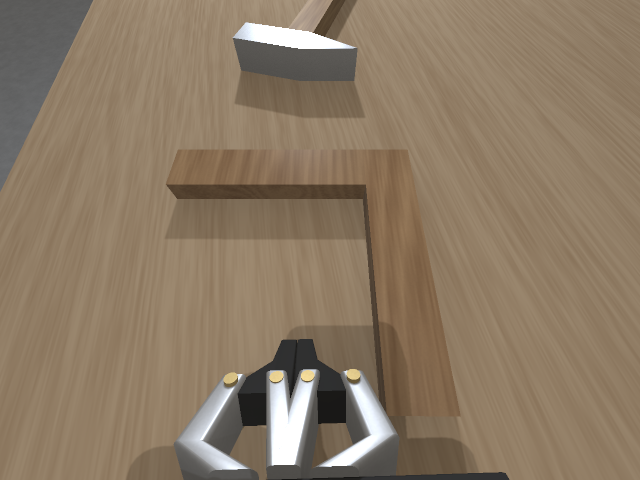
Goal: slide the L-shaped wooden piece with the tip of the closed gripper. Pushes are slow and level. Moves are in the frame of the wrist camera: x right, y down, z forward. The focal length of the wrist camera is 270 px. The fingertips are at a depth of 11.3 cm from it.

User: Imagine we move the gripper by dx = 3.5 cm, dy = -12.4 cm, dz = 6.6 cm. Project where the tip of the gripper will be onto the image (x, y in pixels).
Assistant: (358, 124)

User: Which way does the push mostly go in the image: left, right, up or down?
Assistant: up

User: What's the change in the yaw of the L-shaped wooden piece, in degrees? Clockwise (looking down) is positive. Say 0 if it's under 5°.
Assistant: 0
